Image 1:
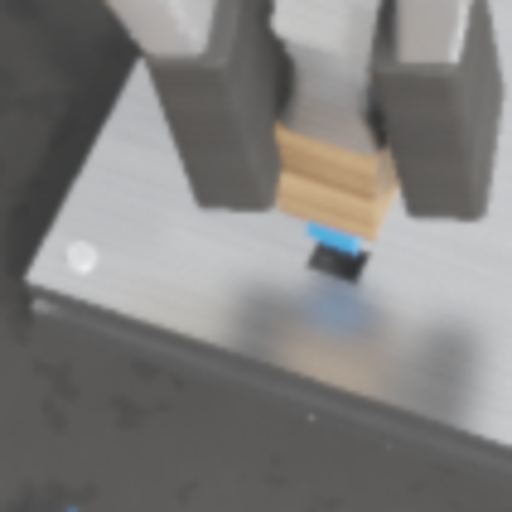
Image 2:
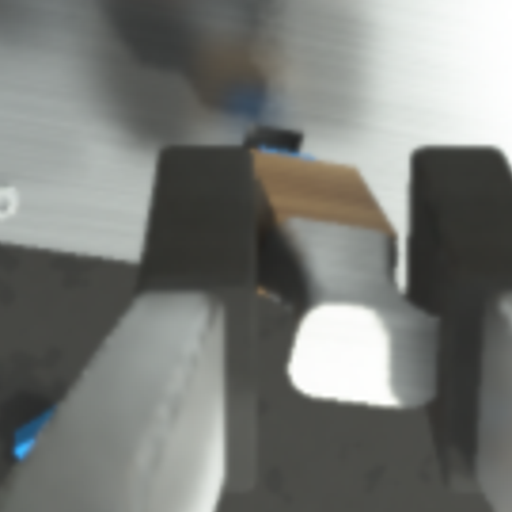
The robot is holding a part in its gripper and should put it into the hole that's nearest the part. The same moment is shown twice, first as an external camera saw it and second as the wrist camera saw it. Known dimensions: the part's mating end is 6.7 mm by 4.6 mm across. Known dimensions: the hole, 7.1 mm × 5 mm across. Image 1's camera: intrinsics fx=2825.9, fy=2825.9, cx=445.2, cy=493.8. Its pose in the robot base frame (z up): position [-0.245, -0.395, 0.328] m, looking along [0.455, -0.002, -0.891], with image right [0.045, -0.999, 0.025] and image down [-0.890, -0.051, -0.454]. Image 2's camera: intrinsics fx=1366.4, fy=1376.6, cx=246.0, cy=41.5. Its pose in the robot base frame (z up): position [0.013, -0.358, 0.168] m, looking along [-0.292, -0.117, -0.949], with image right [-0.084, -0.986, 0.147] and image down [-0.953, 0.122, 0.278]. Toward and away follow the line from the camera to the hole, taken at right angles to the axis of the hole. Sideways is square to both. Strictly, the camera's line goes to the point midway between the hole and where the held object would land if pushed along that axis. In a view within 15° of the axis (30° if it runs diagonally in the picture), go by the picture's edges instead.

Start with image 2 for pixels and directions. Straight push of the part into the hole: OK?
Yes. It's lined up and straight, so push it straight in.
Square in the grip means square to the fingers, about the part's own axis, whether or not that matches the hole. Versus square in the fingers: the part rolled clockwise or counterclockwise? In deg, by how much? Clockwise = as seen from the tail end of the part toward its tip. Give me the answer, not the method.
clockwise, 13°
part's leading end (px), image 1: [338, 231]
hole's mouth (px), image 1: [338, 260]
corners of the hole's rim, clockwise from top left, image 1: [320, 236], [370, 253], [356, 283], [305, 266]
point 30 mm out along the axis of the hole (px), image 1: [336, 130]
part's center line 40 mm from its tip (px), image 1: [336, 47]
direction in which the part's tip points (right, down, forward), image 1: [-0.03, 0.45, 0.89]
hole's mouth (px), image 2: [271, 147]
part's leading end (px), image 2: [282, 168]
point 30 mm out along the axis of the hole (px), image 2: [319, 250]
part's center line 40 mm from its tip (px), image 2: [359, 329]
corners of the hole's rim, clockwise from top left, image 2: [248, 124], [304, 133], [294, 171], [239, 162]
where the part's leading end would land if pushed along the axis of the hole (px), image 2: [272, 147]
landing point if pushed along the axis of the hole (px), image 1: [339, 260]
